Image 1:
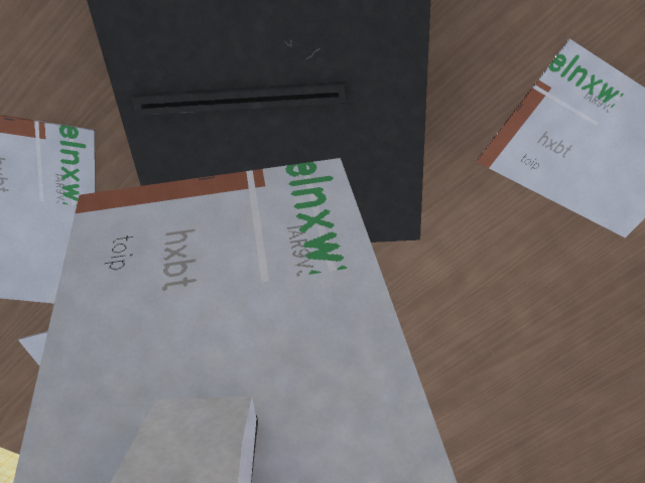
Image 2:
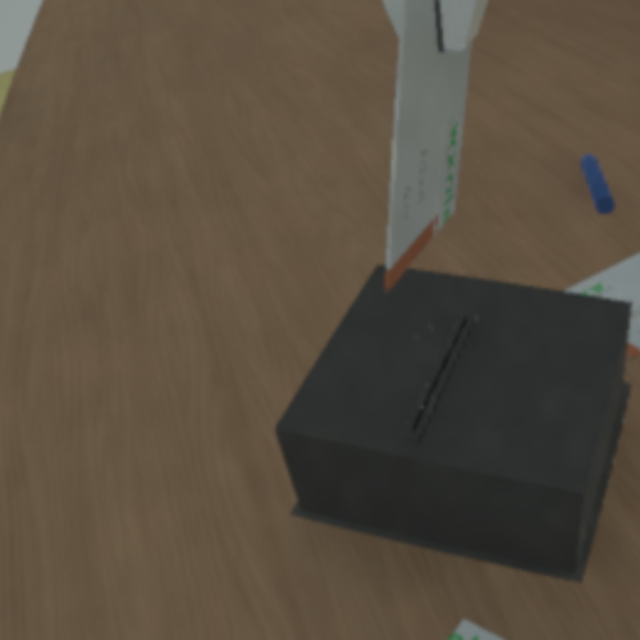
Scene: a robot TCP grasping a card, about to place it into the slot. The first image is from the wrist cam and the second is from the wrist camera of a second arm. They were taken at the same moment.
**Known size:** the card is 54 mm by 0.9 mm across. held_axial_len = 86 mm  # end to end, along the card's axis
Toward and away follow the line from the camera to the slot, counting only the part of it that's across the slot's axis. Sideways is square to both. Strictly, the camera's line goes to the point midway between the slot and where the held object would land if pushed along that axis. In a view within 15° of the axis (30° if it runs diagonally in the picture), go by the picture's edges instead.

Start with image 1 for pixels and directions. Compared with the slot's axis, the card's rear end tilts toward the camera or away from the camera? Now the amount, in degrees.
Away, 1 deg
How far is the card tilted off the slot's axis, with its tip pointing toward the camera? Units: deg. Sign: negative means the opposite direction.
1
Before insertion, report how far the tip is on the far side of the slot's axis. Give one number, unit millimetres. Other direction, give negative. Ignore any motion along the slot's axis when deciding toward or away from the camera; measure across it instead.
-2.1
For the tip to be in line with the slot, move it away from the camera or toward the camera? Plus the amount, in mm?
Away, 2.1 mm
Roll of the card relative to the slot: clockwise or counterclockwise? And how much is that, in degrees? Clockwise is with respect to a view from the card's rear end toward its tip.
0 deg
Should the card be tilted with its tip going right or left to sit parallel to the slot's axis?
Right
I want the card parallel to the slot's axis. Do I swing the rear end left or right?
Left
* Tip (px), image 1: (212,177)
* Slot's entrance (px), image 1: (239,100)
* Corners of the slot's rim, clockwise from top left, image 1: (144,104), (334,92), (334,97), (145,108)
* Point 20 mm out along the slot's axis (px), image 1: (229,132)
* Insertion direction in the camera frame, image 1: [0.00, -0.60, 0.80]
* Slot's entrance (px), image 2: (441,369)
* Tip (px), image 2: (423,247)
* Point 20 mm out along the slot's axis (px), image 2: (437,320)
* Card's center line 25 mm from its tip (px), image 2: (429,163)
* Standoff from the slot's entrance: 45.7 mm
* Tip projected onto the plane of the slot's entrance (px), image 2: (435,367)
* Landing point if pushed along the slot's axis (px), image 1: (238,93)
